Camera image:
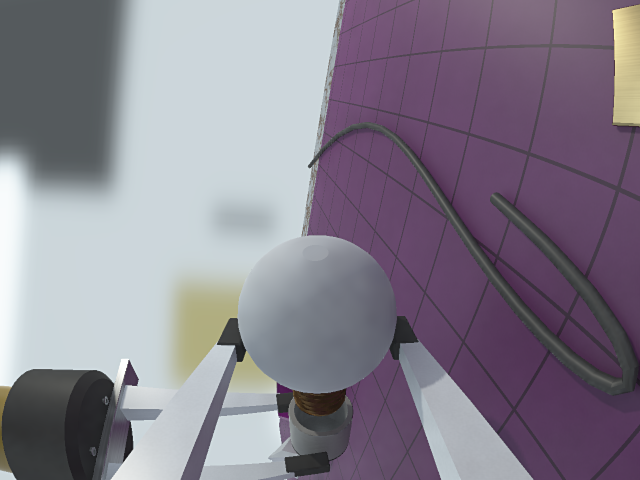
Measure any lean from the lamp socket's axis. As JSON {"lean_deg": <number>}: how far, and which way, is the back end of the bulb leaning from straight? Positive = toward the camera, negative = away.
{"lean_deg": 8}
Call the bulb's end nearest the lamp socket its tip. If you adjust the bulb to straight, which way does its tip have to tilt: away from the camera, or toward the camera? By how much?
Toward the camera, 8 degrees
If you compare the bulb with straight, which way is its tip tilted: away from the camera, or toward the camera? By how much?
Away from the camera, 8 degrees
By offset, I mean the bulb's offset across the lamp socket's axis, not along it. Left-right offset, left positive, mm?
0.9 mm
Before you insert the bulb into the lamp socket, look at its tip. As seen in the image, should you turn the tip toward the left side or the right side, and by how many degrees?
The left side, 2 degrees
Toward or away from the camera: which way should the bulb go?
Toward the camera
